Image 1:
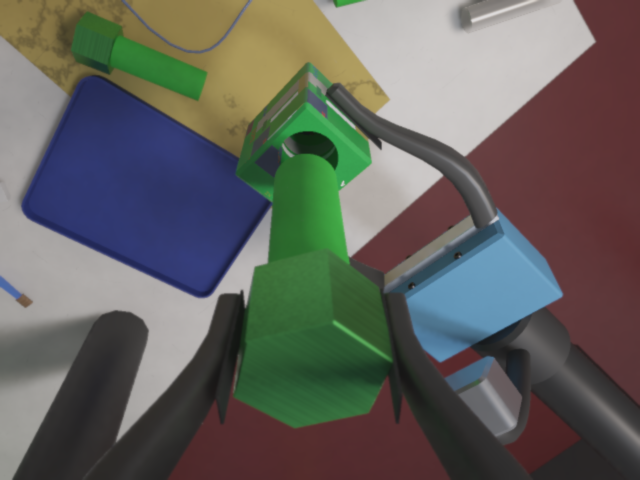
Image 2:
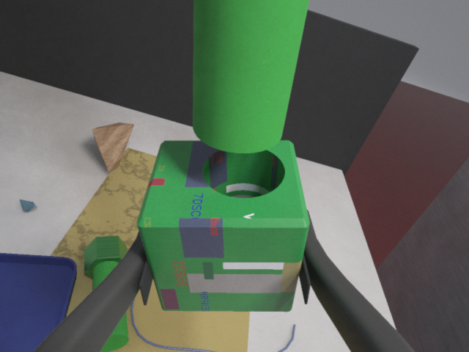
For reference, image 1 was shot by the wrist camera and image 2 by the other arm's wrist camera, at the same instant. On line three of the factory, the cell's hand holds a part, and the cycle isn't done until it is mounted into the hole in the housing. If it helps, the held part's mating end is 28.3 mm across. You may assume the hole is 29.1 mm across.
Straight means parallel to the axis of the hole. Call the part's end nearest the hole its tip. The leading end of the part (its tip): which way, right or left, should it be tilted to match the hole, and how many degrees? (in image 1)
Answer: Right, 2°

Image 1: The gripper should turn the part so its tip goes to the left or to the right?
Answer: So the tip goes to the right.

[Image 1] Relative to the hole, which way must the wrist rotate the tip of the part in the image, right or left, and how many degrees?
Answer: Right, 2 degrees

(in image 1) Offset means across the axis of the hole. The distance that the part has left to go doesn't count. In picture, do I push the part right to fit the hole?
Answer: Yes

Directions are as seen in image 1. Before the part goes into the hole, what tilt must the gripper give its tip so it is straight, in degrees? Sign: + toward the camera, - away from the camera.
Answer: +5°

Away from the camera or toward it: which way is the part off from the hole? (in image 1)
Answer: away

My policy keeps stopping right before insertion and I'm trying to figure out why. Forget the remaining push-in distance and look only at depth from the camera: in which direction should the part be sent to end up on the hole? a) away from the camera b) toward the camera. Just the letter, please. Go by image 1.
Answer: b

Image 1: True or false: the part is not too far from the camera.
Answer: False
